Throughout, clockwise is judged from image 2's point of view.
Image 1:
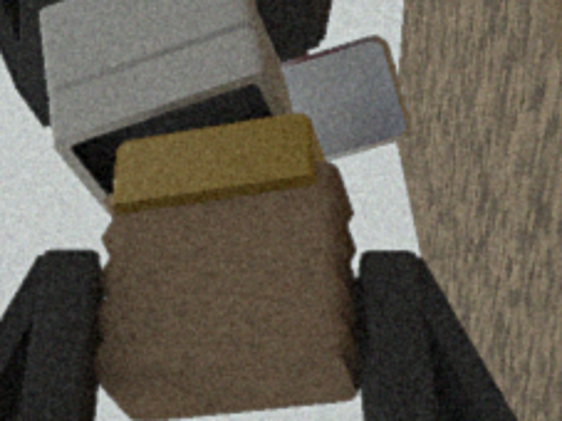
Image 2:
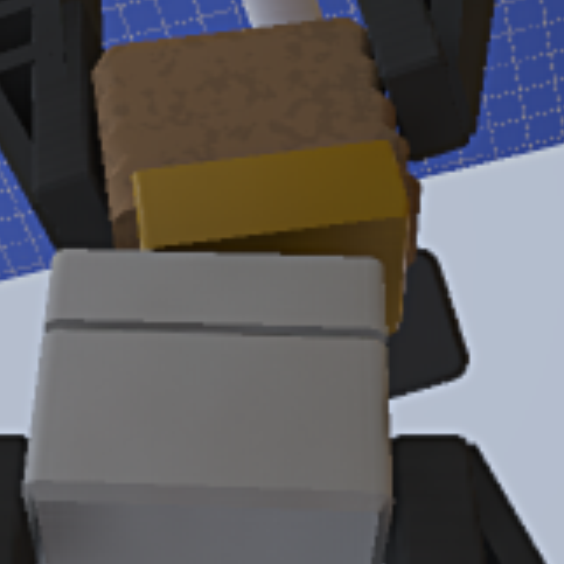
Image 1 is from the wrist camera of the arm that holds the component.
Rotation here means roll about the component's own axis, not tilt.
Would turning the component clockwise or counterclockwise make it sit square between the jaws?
Counterclockwise
